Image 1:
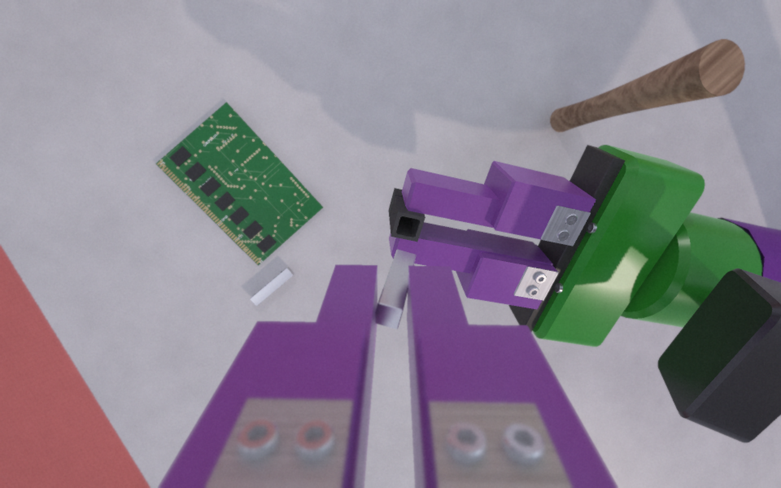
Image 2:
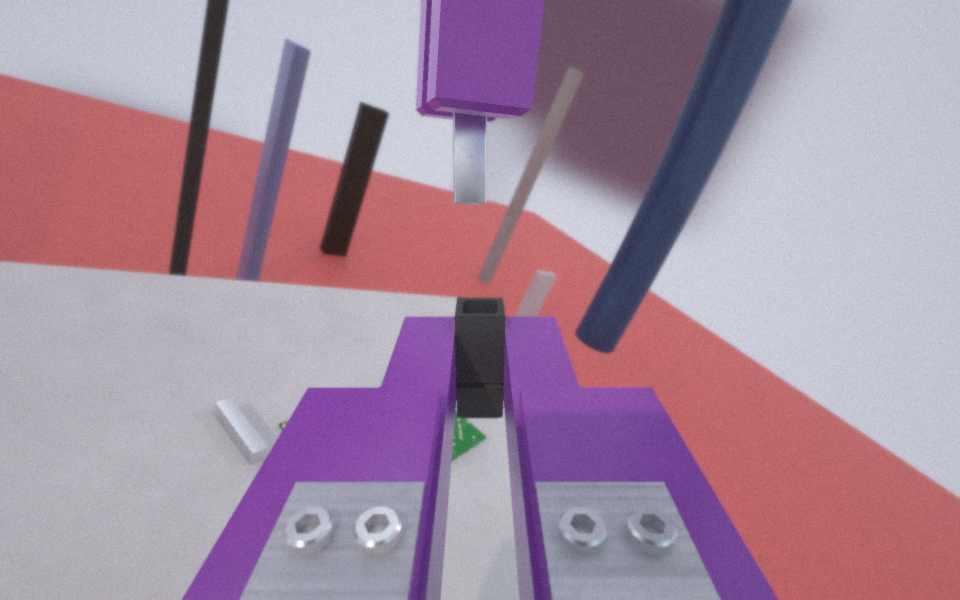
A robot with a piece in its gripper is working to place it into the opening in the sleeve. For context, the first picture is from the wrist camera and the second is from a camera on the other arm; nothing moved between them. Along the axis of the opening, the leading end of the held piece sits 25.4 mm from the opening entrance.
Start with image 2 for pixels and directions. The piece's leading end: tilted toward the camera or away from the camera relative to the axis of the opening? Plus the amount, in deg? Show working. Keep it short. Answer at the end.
If it were straight, the piece would be seen about 80° from end-on
It's seen about 92° from end-on
Its rear end leans 92 - 80 = 12° away from the camera, so its leading end points toward the camera
Answer: 12° toward
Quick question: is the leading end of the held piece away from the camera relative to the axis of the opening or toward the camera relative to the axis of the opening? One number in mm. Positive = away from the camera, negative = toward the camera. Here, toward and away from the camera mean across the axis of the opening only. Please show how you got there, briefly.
Image 2: leading end at x=470, y=204, opening at x=480, y=306
Image 1: leading end at x=404, y=260, opening at x=408, y=227
Let g be the gap along the axis, d the offset away from image 2's camera, and s the offset to the right in image 2
s ≈ -2.4 mm
In image 2 it looks 24.5 mm out along the axis: 0.92 g + 0.39 d = 24.5
In image 1 it looks -3.7 mm across the axis (right is positive): -0.91 d + 0.41 s = -3.7
Solving: g = 25.4 mm, d = 3.0 mm
Answer: 3.0
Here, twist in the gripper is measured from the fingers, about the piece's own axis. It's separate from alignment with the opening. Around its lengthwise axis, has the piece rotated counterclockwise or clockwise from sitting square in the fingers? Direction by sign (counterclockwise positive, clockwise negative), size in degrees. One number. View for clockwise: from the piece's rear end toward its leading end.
-12
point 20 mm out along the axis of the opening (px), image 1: x=412, y=249
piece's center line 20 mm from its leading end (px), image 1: x=396, y=288
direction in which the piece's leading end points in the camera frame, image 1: [0.17, -0.42, 0.89]
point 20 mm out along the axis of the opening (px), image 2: x=480, y=228
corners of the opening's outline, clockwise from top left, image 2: x=463, y=299, x=496, y=299, x=497, y=313, x=462, y=313
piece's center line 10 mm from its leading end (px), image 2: x=469, y=160
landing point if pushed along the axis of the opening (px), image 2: x=470, y=301
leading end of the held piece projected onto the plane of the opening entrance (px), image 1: x=399, y=230
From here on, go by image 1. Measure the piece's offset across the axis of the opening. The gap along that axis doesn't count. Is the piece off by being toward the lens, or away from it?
Away from the lens, 1.0 mm.
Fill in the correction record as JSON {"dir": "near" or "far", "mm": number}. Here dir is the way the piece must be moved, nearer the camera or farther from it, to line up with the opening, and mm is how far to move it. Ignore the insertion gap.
{"dir": "near", "mm": 1.0}
